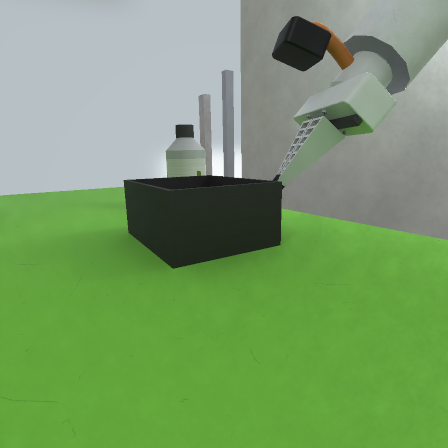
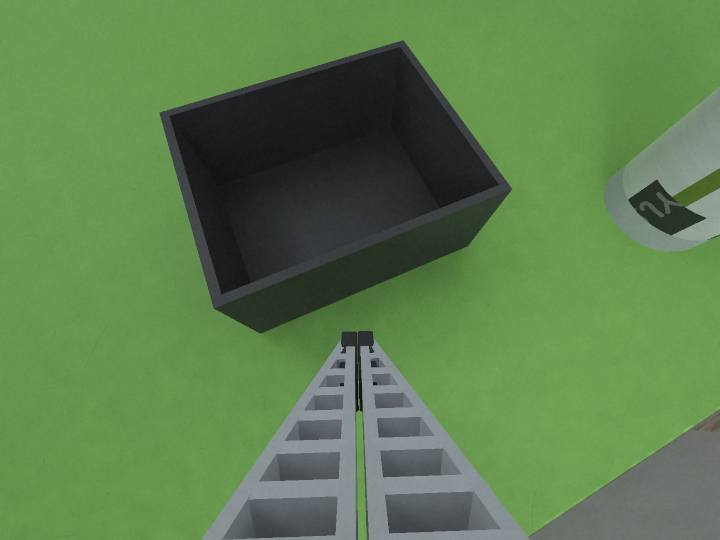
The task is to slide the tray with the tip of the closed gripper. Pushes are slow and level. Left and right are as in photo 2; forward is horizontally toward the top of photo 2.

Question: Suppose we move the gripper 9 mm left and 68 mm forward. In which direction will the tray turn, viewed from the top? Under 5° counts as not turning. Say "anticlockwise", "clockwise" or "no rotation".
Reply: no rotation

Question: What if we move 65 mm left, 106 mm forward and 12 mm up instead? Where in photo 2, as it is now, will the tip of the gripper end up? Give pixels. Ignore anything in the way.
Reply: (217, 106)

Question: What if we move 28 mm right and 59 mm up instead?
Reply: (498, 305)
